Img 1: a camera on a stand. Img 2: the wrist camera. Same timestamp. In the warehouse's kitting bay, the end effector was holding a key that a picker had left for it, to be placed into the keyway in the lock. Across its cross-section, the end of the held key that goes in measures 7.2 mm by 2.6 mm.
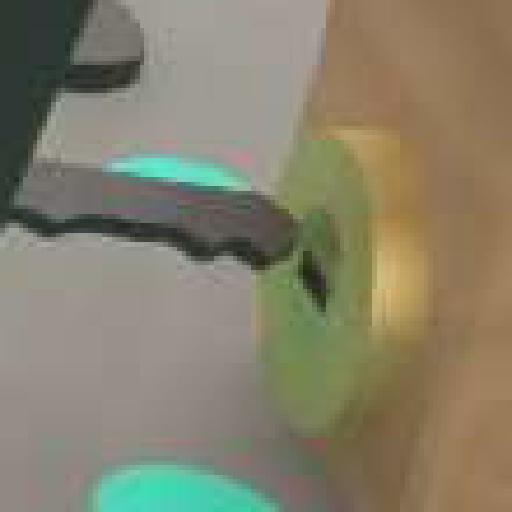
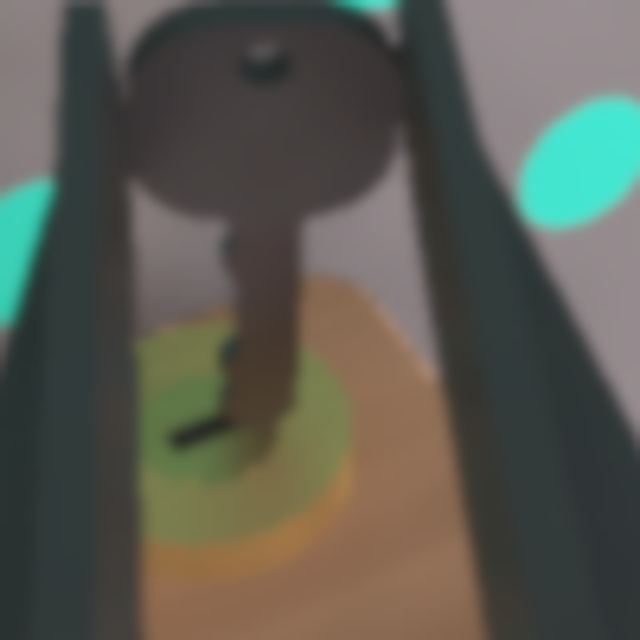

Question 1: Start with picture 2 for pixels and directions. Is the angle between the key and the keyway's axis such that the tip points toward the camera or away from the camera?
Away
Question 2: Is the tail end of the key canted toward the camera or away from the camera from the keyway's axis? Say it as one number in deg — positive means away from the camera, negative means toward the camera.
-5
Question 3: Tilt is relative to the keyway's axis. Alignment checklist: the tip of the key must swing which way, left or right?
right
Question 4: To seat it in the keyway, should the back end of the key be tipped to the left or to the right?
left
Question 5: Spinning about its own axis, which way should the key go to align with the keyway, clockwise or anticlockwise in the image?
It should go anticlockwise.
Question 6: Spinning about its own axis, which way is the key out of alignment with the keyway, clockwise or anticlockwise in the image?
It's out clockwise.
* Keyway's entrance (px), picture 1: (314, 280)
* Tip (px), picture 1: (293, 238)
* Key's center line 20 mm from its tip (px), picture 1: (77, 205)
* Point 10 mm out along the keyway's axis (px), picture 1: (203, 276)
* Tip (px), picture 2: (256, 418)
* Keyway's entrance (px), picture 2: (206, 429)
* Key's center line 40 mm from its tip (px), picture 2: (262, 102)
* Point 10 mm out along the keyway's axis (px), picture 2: (198, 353)
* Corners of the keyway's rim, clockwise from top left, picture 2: (162, 434), (236, 403), (250, 424), (176, 455)
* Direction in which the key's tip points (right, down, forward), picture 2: [-0.02, 0.70, 0.71]
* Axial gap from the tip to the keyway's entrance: 1.0 mm
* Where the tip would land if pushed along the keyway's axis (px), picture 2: (257, 425)
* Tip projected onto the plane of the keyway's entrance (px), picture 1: (304, 239)
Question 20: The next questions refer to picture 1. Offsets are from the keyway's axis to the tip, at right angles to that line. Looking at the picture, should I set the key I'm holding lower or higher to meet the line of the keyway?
lower
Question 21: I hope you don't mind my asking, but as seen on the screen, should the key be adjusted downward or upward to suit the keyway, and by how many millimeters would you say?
Downward, 3.6 mm
